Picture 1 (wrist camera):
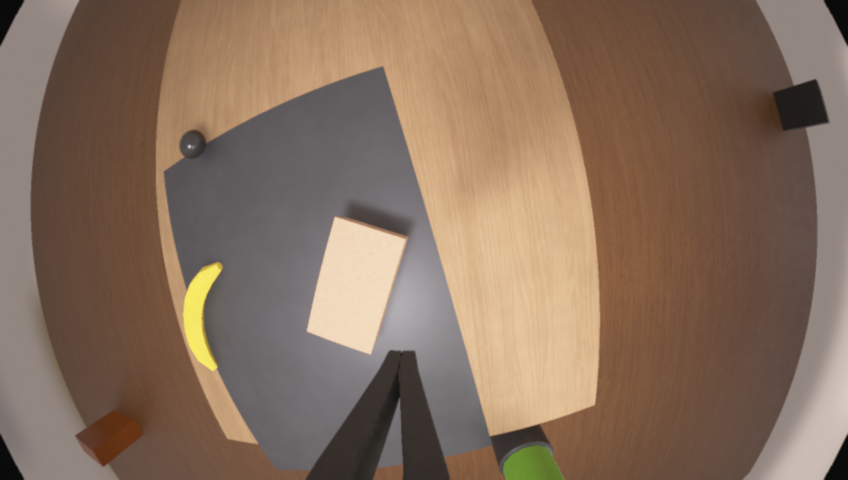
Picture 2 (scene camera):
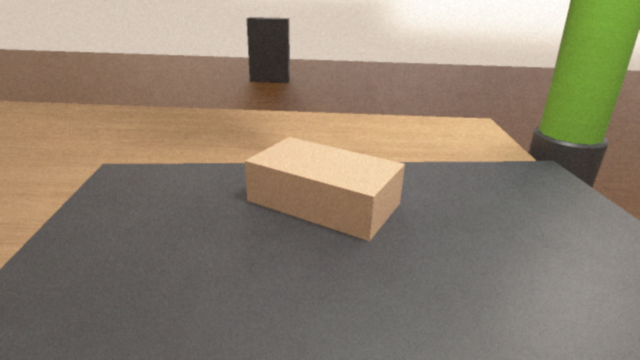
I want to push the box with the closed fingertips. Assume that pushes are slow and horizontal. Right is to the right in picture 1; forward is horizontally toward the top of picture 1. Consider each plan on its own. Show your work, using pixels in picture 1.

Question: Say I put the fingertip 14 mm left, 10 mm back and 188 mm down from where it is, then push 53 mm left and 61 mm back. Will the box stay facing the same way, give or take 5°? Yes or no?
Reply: Center of mass: [356, 284]
Path: [403, 292] to [360, 340]
Looking along the push, its line passes 46 mm left of the center of mass.
Pushing on the left turns it clockwise.
Answer: No

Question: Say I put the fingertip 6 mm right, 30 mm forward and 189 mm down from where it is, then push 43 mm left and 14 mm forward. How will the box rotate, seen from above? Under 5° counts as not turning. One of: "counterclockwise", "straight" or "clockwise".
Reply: Center of mass: [356, 284]
Path: [420, 258] to [381, 245]
Looking along the push, its line passes 49 mm right of the center of mass.
Pushing on the right turns it counterclockwise.
Answer: counterclockwise

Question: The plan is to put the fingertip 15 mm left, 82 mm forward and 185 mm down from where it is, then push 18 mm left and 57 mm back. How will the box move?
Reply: Center of mass: [356, 284]
Path: [401, 211] to [385, 262]
Looking along the push, its line passes 23 mm left of the center of mass.
Pushing on the left turns it clockwise.
Answer: It slides, and turns clockwise by about 10° (seen from above).

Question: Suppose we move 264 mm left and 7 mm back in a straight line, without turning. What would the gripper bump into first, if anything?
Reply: Path of the gripper's tip: [402, 365] to [109, 319]
Height above the table: 201 mm to 201 mm
Nothing is in the way.
Answer: Nothing

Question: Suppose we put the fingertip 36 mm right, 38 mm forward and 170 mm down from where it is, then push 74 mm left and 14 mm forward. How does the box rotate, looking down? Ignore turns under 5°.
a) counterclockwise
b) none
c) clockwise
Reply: Center of mass: [356, 284]
Path: [449, 252] to [378, 238]
Looking along the push, its line passes 55 mm right of the center of mass.
Pushing on the right turns it counterclockwise.
Answer: a

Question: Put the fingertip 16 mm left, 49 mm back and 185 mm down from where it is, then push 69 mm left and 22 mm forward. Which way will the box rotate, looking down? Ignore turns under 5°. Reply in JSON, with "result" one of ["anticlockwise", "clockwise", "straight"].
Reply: Center of mass: [356, 284]
Path: [401, 326] to [342, 306]
Looking along the push, its line passes 34 mm left of the center of mass.
Pushing on the left turns it clockwise.
Answer: {"result": "clockwise"}
